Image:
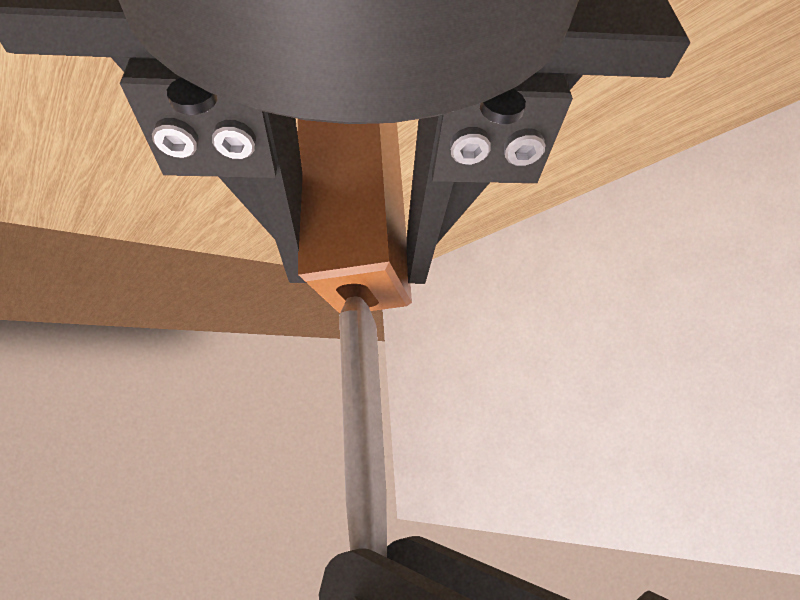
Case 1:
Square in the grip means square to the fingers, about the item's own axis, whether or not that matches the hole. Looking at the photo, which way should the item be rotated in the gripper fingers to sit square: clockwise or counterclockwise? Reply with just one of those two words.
counterclockwise

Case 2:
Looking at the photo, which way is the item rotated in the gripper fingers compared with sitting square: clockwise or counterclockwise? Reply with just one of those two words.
clockwise

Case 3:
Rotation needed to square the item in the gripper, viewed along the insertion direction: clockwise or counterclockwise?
Counterclockwise
